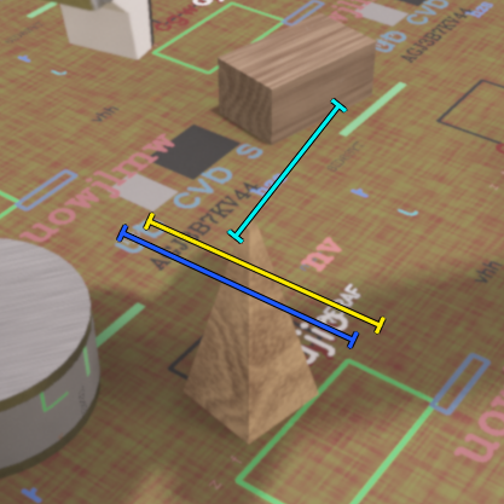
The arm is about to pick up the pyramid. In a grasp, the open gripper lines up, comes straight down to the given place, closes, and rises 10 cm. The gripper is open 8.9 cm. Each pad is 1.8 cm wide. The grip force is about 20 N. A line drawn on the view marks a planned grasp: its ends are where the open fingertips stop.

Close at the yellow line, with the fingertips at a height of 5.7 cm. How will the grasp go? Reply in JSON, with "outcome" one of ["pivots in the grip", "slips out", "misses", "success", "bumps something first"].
{"outcome": "success"}
